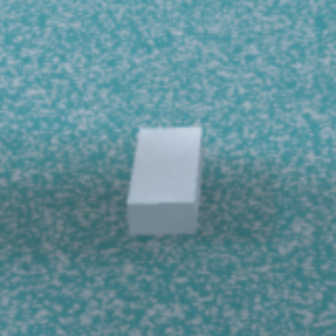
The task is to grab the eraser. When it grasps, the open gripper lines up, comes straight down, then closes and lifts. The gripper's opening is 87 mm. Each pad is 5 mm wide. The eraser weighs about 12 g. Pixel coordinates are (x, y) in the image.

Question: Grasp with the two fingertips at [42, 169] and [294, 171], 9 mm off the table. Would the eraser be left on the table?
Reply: No.
